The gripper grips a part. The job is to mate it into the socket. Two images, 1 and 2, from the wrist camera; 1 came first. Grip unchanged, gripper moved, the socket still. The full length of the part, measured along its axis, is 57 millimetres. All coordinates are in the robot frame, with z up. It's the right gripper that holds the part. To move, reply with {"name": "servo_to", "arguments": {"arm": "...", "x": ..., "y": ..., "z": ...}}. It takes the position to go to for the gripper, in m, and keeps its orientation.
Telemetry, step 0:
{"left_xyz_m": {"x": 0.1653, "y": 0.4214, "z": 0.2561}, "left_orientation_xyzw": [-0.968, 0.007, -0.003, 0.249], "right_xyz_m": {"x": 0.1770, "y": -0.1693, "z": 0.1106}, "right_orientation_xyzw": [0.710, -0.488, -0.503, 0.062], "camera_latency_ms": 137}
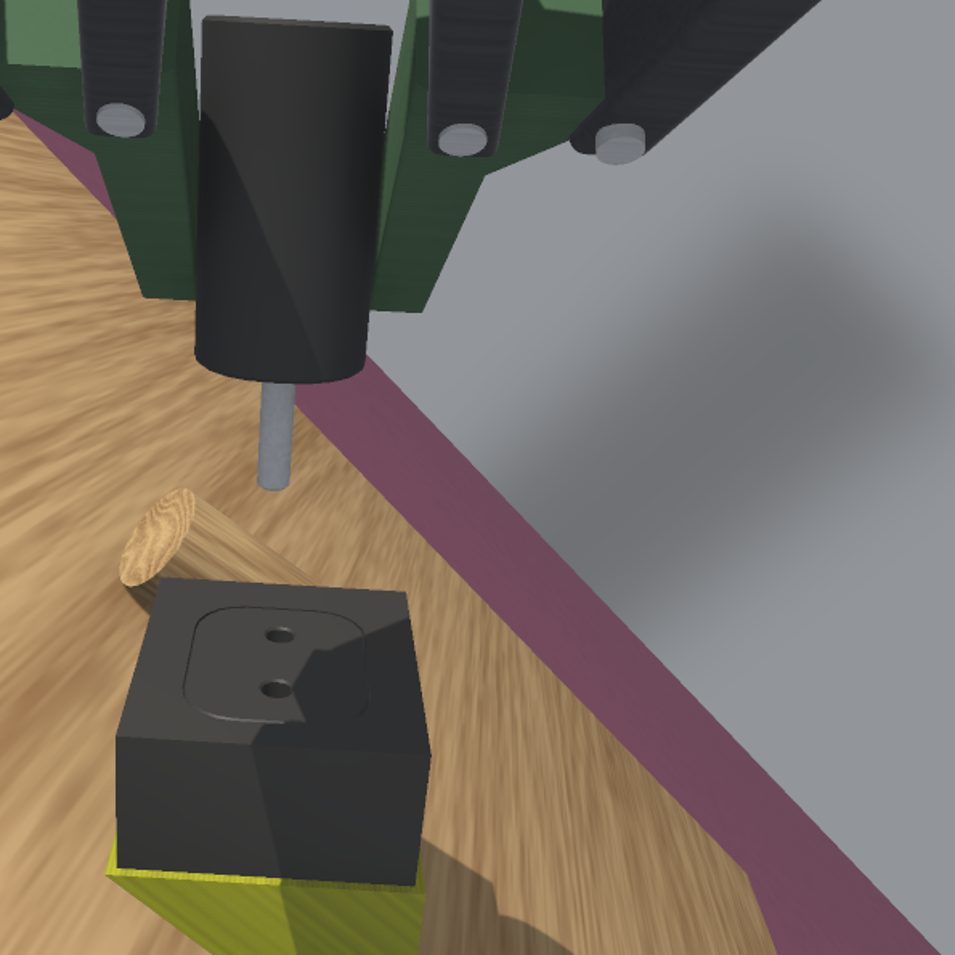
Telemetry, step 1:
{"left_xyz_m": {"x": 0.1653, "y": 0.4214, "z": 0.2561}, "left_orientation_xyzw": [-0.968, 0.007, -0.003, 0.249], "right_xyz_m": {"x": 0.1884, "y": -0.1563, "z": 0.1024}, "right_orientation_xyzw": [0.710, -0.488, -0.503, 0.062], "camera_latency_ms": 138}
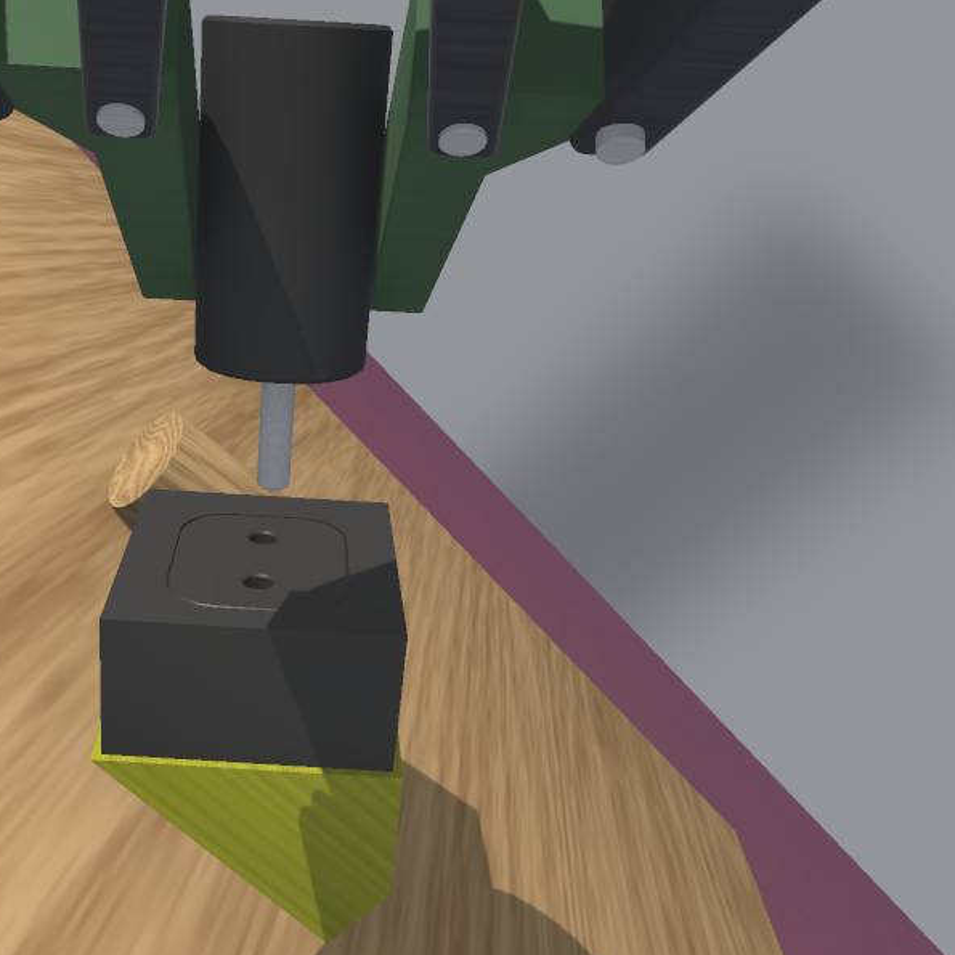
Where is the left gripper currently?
{"x": 0.1653, "y": 0.4214, "z": 0.2561}
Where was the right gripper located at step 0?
{"x": 0.1770, "y": -0.1693, "z": 0.1106}
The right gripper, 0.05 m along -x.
{"name": "servo_to", "arguments": {"arm": "right", "x": 0.1384, "y": -0.1563, "z": 0.1024}}
